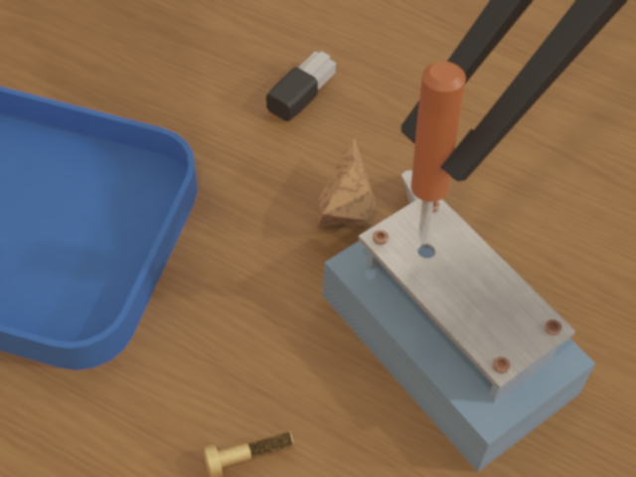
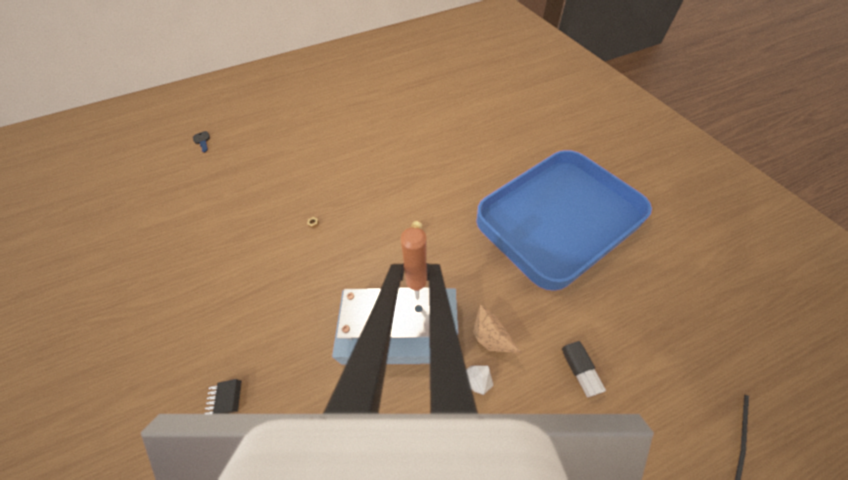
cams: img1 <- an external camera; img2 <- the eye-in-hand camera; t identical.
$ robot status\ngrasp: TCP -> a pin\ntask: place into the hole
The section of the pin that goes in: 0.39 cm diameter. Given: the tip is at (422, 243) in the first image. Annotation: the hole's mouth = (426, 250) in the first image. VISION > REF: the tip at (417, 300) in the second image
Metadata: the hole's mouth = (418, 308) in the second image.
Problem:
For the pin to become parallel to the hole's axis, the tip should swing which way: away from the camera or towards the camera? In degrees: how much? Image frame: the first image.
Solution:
2° away
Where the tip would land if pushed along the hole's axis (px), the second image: (418, 304)
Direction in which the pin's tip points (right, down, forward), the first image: [0.00, 0.61, 0.79]
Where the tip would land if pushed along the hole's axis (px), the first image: (420, 255)
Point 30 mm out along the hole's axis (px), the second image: (414, 291)
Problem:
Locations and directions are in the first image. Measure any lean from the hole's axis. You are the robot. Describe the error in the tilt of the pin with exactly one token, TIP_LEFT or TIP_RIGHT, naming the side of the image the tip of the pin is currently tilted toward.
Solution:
TIP_RIGHT
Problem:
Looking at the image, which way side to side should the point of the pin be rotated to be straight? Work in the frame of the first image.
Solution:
Left
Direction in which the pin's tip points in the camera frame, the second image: [0.00, 0.54, 0.84]
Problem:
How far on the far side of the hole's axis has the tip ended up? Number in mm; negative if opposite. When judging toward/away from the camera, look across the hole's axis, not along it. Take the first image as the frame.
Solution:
-2.5
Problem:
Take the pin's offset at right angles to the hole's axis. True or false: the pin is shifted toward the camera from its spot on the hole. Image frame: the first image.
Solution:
True
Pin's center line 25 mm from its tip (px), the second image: (416, 285)
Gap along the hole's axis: 7.2 mm
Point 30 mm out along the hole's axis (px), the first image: (436, 200)
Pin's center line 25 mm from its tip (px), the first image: (428, 198)
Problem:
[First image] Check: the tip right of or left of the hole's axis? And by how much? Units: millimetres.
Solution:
1.9 mm left
